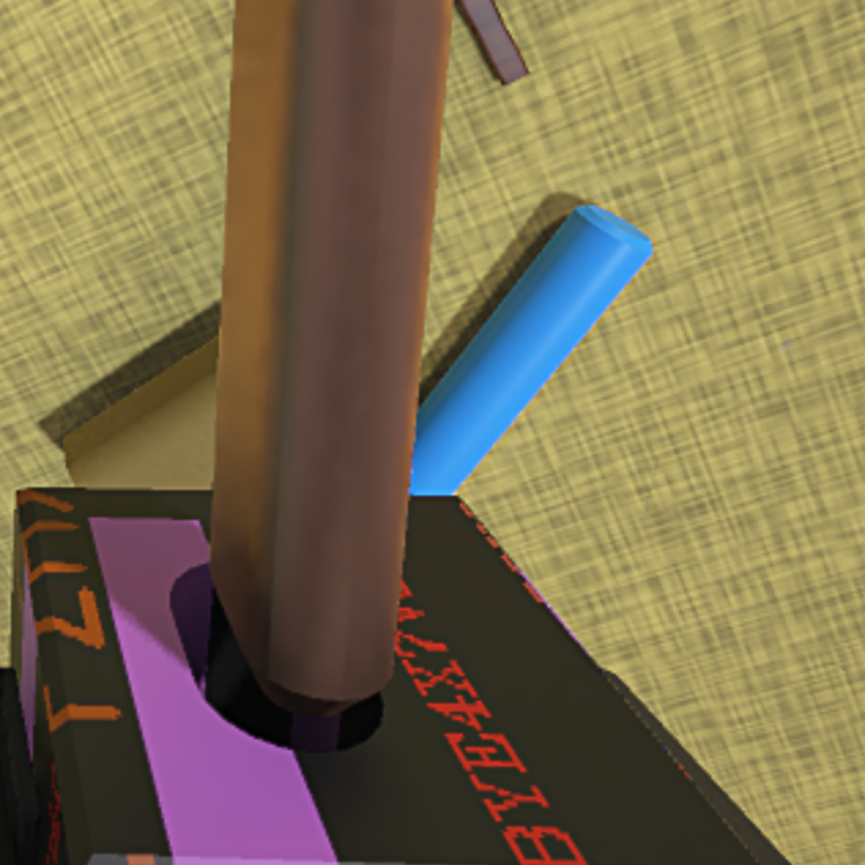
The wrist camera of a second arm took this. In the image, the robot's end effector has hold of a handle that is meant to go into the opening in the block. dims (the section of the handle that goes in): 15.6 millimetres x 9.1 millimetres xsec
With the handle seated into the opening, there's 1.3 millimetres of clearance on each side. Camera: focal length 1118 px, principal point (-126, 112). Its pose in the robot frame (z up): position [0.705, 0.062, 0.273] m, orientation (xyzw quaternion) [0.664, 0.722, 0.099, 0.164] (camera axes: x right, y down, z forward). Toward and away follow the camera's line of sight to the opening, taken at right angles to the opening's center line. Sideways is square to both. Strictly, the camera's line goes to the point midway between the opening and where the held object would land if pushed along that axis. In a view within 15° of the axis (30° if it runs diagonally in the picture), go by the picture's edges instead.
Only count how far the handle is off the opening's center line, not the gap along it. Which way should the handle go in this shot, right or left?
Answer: It should go left.

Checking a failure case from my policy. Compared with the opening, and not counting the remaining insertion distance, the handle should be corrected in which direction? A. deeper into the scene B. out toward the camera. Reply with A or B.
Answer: A

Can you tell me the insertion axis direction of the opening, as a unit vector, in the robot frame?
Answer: [0.99, 0.08, 0.13]

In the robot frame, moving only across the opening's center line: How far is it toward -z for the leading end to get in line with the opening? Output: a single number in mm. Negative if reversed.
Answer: 2

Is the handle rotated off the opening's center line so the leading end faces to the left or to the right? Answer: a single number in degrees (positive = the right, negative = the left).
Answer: 2

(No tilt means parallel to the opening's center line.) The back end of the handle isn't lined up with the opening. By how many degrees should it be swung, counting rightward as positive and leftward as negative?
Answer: +2°

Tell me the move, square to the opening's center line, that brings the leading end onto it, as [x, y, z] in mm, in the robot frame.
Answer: [0.3, -1.0, -1.8]

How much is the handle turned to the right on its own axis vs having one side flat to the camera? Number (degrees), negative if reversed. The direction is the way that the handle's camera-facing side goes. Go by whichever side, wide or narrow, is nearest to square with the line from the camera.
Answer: 21

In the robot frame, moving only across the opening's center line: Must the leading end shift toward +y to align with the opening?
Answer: no

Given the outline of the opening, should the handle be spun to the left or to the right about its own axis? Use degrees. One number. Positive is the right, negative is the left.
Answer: -1
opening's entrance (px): (269, 645)
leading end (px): (292, 662)
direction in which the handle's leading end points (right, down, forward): [0.03, 0.97, 0.24]
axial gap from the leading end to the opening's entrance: 0 mm
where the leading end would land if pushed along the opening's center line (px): (291, 665)
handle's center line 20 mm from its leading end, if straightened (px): (320, 386)
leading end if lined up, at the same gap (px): (269, 642)
